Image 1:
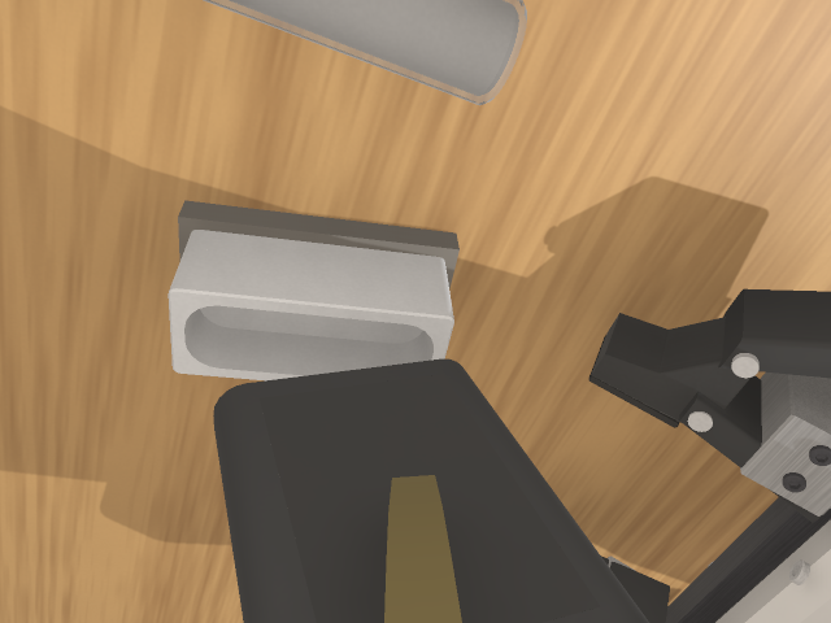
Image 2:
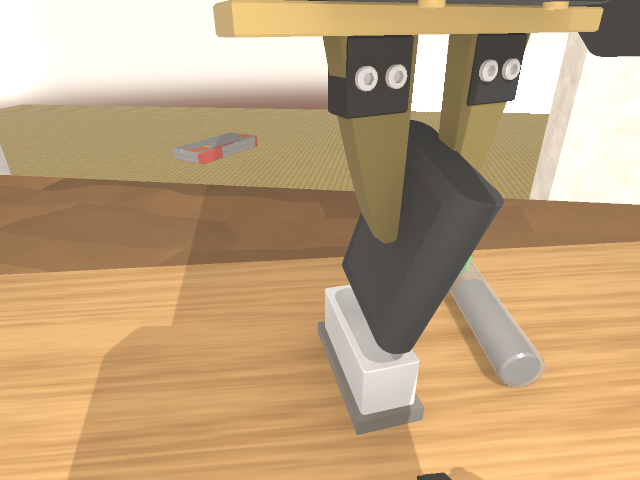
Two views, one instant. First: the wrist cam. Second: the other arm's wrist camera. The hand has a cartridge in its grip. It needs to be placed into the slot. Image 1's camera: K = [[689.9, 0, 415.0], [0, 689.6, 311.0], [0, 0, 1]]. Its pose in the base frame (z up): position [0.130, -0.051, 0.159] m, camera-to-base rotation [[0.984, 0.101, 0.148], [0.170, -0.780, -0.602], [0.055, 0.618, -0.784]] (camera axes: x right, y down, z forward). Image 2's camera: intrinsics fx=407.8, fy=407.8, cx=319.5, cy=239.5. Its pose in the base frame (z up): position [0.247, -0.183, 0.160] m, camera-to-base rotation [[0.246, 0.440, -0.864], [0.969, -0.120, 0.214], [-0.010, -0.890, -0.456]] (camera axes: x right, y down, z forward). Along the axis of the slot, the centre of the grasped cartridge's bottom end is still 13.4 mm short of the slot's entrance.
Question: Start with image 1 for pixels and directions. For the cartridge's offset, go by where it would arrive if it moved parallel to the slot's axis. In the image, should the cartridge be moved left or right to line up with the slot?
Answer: Left
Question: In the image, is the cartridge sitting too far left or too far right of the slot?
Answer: Right
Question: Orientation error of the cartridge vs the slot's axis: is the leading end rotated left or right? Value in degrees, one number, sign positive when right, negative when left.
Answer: -15
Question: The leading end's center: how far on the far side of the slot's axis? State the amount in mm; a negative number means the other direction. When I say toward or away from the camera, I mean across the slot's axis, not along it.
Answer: 0
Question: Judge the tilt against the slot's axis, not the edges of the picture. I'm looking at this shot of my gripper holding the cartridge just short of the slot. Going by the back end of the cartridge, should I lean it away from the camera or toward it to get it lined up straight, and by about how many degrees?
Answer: Away from the camera, 11°
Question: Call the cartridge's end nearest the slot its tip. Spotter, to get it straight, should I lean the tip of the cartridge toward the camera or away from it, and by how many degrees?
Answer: Toward the camera, 11°
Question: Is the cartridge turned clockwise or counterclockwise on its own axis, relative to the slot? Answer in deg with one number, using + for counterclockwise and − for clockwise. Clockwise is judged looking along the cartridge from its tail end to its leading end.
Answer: 4
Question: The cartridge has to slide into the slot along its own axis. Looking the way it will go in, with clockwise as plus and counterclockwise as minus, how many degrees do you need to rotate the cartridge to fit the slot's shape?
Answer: +4°
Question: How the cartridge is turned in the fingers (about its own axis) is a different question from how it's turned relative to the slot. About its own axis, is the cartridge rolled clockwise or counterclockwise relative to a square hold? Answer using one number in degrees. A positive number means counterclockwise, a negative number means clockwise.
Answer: -10
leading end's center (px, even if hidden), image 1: x=346, y=402
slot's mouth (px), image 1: x=311, y=346
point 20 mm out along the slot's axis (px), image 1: x=303, y=427
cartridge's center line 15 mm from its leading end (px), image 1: x=370, y=458
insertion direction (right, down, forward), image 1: [-0.05, -0.62, 0.78]
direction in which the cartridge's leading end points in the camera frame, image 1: [-0.33, -0.46, 0.82]
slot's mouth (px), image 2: x=366, y=320
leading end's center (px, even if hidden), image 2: x=374, y=301
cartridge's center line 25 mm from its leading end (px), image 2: x=399, y=248
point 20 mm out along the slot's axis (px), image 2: x=368, y=275
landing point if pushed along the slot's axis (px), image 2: x=372, y=331
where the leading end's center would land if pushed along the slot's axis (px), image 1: x=348, y=350
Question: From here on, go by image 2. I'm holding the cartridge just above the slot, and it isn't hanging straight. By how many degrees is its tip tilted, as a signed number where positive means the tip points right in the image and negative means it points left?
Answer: -16°
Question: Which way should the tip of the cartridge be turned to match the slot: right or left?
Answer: Right
